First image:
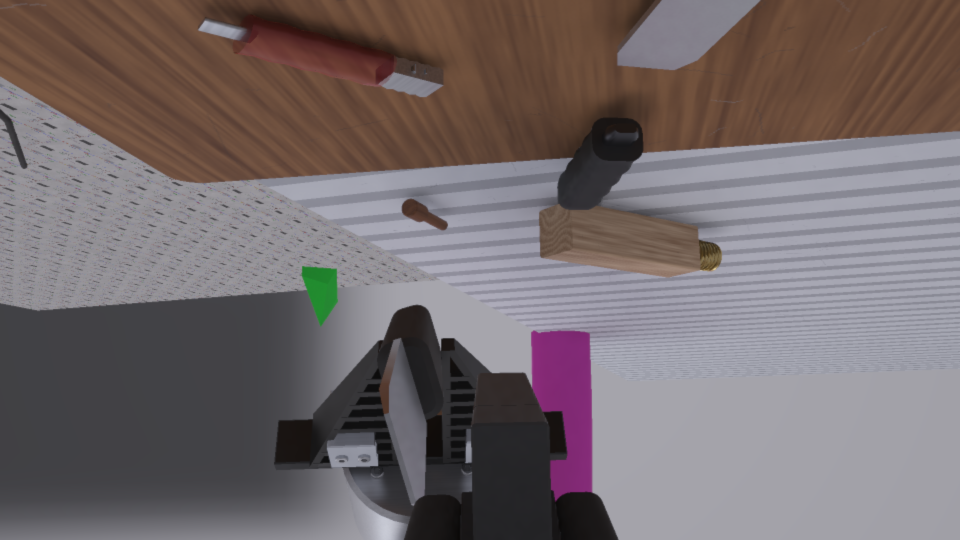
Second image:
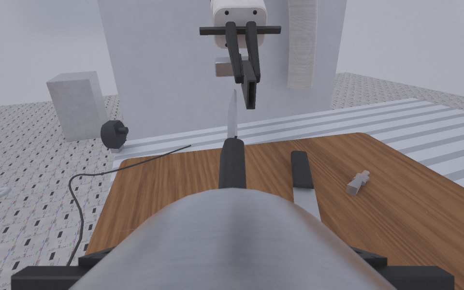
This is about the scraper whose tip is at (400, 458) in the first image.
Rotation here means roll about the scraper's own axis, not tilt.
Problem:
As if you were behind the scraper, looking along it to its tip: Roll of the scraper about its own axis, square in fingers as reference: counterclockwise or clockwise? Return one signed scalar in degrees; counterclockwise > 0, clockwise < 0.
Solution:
-14.9
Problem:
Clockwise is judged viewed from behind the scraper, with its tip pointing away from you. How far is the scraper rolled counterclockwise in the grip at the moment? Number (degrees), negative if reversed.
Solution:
-14.9
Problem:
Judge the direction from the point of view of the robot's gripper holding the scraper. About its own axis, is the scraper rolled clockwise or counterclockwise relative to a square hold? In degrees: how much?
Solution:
14.9° clockwise
